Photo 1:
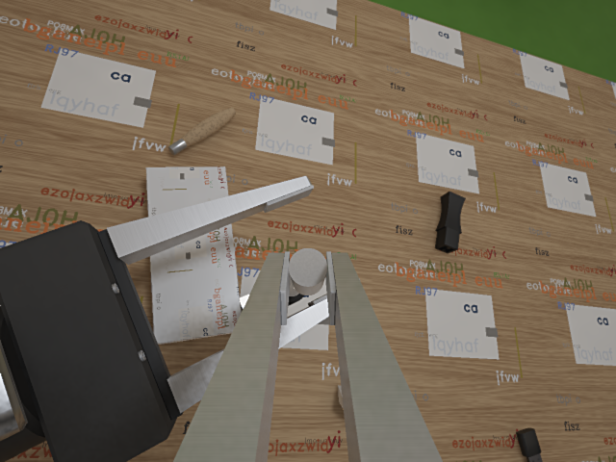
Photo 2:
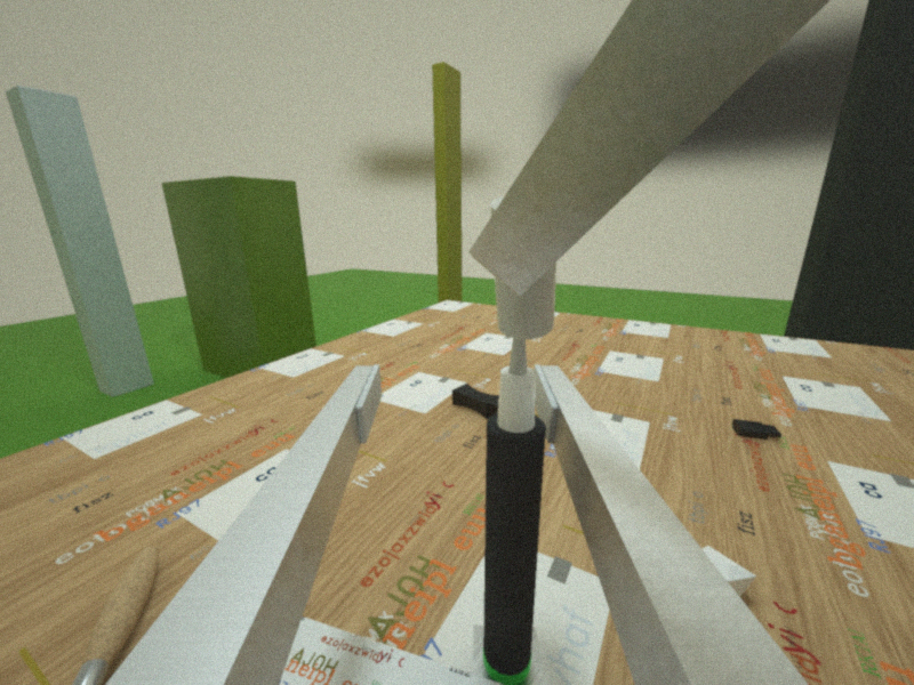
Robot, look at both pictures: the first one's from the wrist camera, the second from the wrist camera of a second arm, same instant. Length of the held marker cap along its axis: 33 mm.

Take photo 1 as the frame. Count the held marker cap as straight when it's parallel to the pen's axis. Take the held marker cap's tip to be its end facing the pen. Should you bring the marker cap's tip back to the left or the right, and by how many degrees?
The left, 17°
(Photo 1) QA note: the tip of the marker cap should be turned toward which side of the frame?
Left
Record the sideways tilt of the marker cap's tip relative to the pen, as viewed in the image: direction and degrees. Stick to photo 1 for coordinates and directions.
Right, 17°
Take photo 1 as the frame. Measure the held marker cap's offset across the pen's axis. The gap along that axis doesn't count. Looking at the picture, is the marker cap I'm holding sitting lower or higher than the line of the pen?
lower
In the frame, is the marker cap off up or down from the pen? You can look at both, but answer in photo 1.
down
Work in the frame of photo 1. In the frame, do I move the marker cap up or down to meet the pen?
up
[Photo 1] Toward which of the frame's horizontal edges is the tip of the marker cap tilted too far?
Toward the top edge
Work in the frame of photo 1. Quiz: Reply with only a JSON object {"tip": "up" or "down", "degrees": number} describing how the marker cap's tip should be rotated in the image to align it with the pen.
{"tip": "down", "degrees": 2}
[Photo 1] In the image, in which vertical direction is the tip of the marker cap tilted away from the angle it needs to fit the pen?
Up
